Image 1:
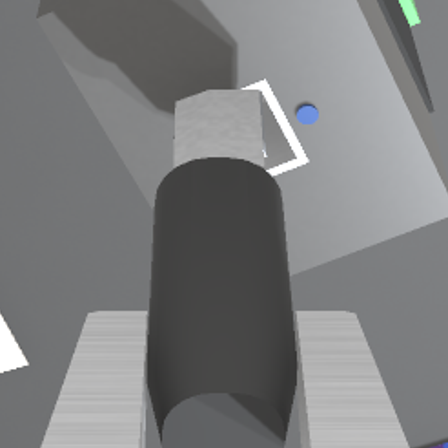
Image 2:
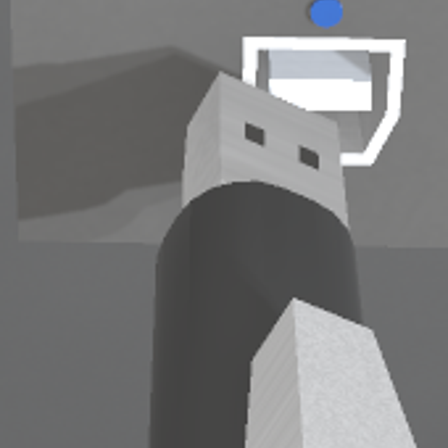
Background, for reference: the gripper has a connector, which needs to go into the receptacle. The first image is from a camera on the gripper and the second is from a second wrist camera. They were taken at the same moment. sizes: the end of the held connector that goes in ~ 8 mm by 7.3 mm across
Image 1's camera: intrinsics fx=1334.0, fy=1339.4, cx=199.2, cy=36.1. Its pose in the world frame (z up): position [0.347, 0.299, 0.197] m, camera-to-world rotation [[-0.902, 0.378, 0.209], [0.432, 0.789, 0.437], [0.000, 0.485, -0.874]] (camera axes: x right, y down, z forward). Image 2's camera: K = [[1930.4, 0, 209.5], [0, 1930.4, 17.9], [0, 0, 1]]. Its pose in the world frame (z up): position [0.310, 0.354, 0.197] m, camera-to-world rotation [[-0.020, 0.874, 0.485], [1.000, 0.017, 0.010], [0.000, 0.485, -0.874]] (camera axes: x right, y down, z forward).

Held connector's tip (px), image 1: [216, 127]
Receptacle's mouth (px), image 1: [241, 139]
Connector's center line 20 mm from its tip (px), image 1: [219, 271]
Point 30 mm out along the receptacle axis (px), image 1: [253, 366]
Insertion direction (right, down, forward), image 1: [0.00, -0.49, 0.87]
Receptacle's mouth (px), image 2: [321, 101]
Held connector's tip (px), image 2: [251, 140]
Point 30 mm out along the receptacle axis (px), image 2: [351, 420]
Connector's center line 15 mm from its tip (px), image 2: [256, 289]
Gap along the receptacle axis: 3.8 mm
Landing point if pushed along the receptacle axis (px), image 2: [250, 107]
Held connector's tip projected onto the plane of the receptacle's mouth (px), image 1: [216, 104]
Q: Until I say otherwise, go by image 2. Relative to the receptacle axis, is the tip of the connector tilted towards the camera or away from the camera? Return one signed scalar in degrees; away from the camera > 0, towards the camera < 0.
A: 0
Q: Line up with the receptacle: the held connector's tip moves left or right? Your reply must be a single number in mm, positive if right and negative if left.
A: 4.5
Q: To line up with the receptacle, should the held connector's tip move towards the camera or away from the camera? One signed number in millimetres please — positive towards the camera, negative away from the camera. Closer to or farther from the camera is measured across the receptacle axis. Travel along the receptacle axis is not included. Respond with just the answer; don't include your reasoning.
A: 0.1
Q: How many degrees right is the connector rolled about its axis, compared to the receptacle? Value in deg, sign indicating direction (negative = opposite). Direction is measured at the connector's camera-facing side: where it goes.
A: 26
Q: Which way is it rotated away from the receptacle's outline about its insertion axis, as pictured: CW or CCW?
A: CW
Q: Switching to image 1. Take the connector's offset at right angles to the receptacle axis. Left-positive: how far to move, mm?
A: -2.2 mm
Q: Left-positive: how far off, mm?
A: 2.2 mm
